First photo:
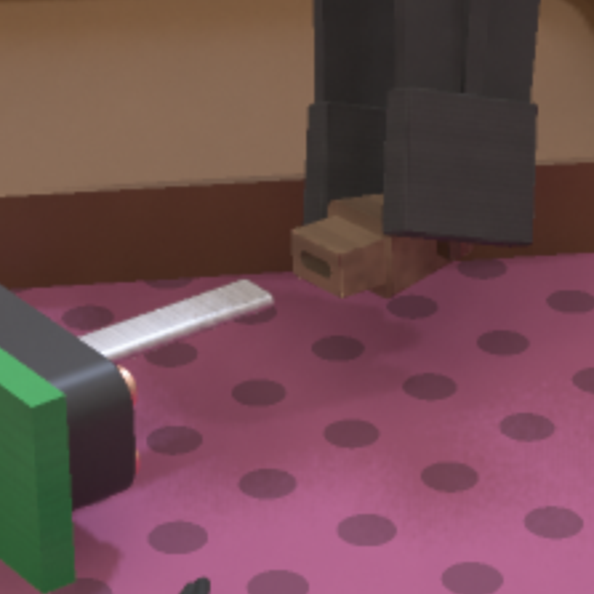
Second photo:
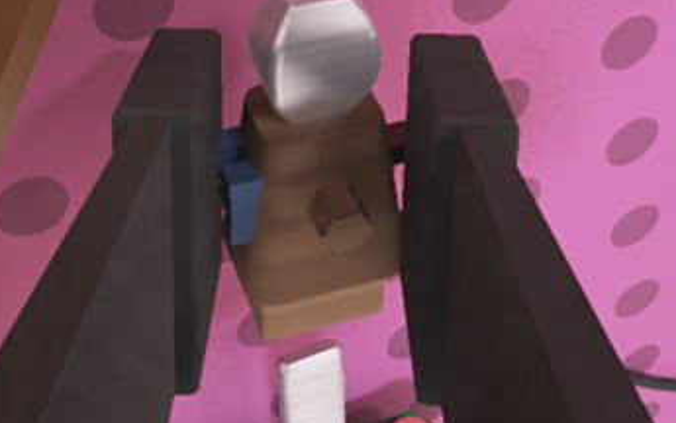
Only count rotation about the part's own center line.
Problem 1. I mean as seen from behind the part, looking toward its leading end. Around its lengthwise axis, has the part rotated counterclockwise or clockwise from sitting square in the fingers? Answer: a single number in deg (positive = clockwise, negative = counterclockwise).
-20
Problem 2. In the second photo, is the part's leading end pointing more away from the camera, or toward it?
away
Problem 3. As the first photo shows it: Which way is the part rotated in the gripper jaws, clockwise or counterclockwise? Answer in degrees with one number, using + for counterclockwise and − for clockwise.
-20
